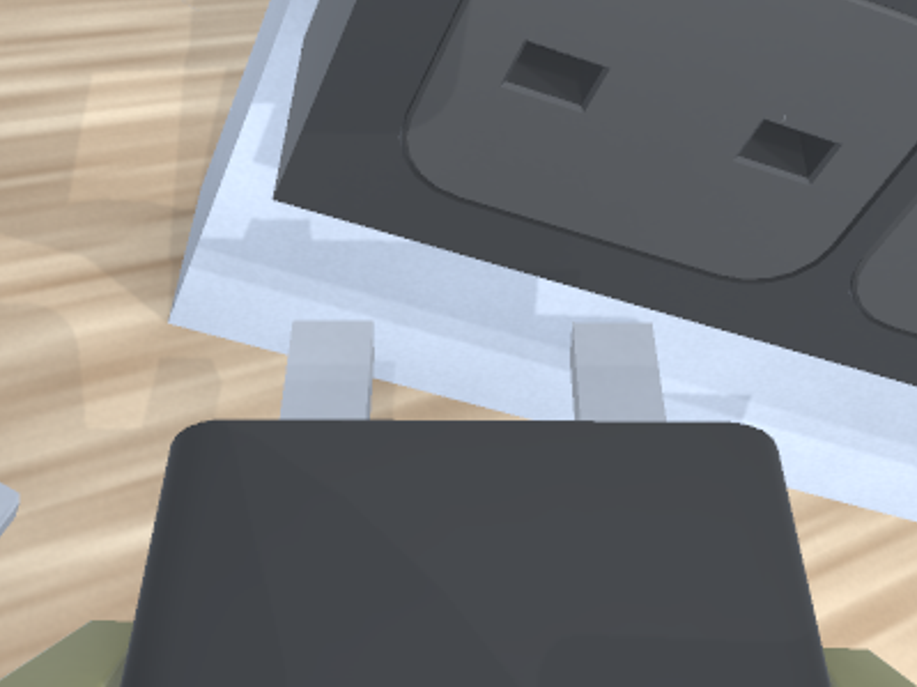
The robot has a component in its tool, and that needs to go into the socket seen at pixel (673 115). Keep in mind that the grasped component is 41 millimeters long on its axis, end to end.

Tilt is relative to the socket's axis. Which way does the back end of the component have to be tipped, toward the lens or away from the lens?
Away from the lens

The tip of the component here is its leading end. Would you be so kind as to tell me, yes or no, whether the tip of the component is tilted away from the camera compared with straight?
Yes

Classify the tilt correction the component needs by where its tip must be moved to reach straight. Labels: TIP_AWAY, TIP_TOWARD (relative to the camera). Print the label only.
TIP_TOWARD

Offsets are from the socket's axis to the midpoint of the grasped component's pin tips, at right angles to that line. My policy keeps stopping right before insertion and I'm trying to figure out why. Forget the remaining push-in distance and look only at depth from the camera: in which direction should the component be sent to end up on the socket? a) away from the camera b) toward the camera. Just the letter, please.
b

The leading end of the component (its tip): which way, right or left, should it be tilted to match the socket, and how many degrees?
Right, 3°

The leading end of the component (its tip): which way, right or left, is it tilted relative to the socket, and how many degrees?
Left, 3°

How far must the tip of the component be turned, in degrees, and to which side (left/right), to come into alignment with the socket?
3 degrees, right

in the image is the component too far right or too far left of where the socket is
too far left

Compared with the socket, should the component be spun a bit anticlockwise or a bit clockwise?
clockwise
